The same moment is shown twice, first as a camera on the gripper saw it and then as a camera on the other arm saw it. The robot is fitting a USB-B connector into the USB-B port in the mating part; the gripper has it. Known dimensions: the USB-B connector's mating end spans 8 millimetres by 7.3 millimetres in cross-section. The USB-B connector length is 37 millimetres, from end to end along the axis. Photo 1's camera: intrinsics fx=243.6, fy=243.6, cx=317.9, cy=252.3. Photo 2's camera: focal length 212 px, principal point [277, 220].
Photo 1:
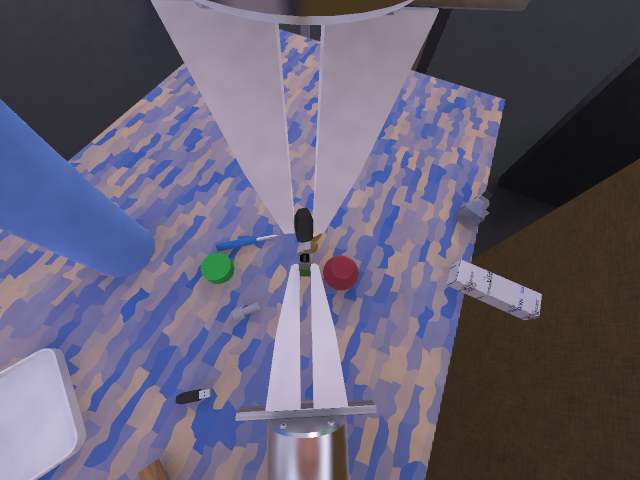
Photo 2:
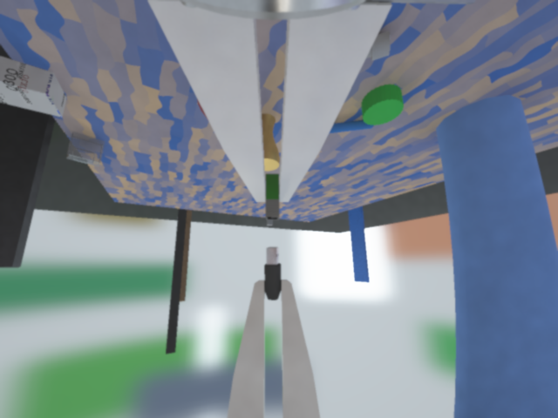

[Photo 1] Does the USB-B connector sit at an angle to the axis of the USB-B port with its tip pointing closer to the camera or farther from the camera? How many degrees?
closer, 10°
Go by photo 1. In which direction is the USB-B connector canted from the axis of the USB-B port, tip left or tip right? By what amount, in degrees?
0°
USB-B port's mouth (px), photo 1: [304, 258]
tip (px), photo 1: [304, 245]
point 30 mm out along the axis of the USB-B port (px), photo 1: [304, 242]
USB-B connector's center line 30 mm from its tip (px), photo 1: [303, 219]
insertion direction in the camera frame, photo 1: [-0.04, 0.39, 0.92]
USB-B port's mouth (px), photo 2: [272, 218]
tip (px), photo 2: [272, 247]
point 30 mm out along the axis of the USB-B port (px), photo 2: [272, 259]
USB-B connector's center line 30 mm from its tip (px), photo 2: [273, 289]
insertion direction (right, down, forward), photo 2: [-0.01, -0.98, 0.22]
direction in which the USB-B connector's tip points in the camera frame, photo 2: [-0.01, -1.00, 0.05]
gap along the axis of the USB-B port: 2.15 cm
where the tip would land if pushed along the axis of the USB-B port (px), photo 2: [272, 218]
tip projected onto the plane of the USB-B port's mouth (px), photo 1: [304, 256]
